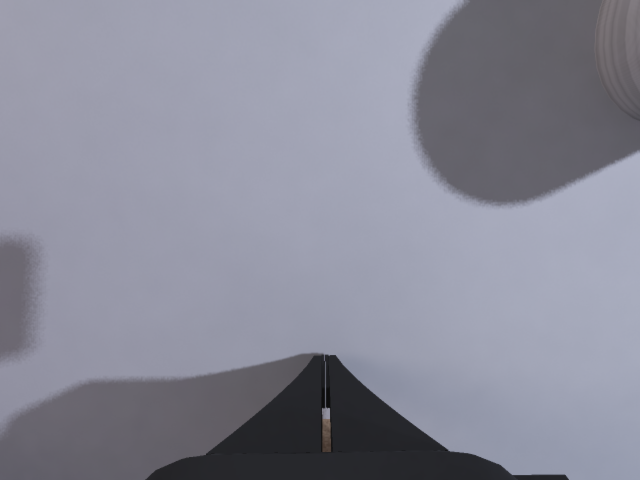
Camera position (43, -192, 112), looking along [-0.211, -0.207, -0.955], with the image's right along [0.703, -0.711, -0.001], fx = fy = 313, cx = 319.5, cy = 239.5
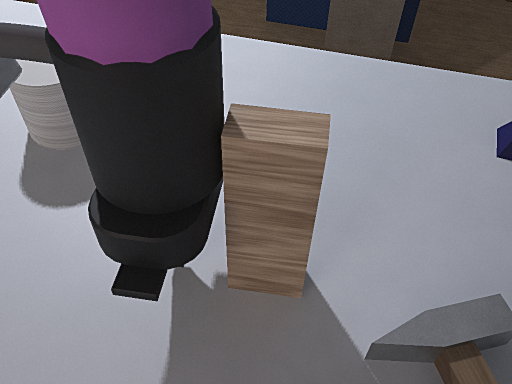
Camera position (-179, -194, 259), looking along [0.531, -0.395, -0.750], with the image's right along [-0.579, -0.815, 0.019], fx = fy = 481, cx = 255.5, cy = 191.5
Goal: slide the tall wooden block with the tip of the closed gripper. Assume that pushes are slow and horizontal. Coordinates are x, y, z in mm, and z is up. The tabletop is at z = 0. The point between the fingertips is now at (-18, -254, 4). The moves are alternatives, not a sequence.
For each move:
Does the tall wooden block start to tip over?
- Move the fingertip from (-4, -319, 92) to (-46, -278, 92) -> Yes.
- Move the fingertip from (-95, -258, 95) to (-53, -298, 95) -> Yes.
